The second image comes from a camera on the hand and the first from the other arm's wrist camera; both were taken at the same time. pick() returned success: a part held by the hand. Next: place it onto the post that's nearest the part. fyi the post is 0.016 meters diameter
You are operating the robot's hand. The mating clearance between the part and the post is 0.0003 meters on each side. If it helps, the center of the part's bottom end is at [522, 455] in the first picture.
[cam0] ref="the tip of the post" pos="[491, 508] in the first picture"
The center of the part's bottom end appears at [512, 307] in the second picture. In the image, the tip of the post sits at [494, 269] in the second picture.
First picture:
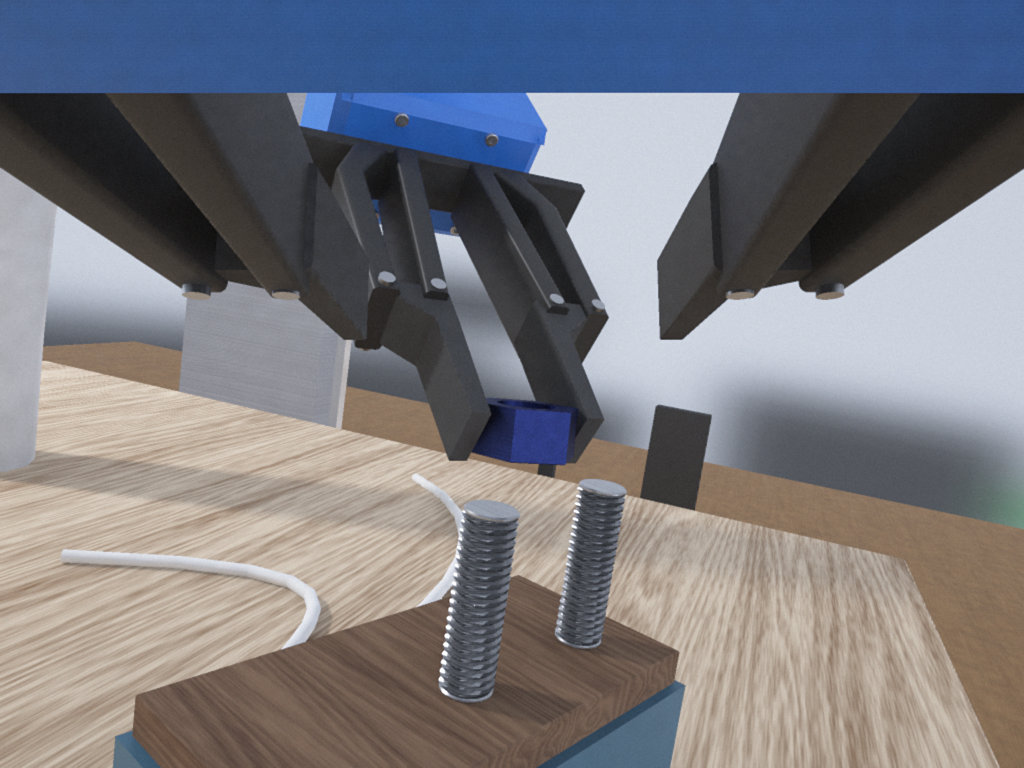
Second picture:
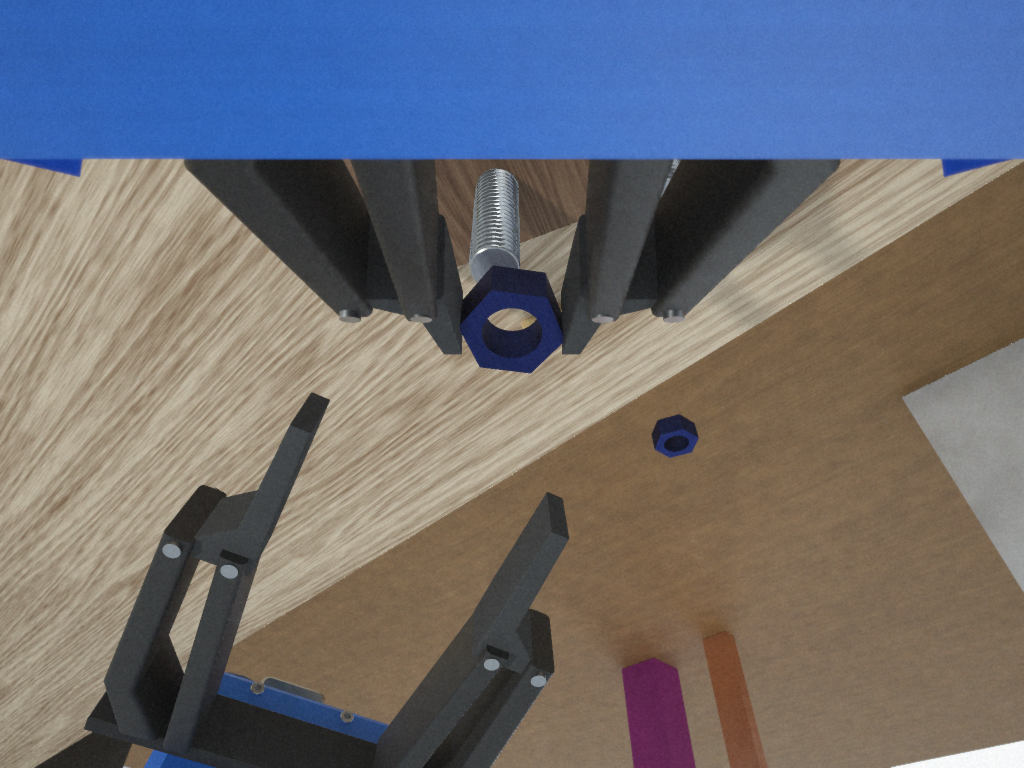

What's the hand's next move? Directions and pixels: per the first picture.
Tilt the part's rear end 2.4° right and 4.4° toward the camera, pivoting on its leading end. Shift the part 6.0 mm left. Then guide it straight on.
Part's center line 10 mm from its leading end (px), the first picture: [526, 418]
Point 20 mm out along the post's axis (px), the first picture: [502, 436]
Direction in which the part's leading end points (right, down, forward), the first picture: [-0.10, 0.99, 0.06]
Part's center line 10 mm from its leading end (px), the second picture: [512, 326]
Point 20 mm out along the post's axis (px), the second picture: [492, 309]
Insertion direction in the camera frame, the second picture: [0.00, -0.70, 0.72]
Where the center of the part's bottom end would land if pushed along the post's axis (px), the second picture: [512, 276]
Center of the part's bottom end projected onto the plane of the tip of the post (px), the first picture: [513, 511]
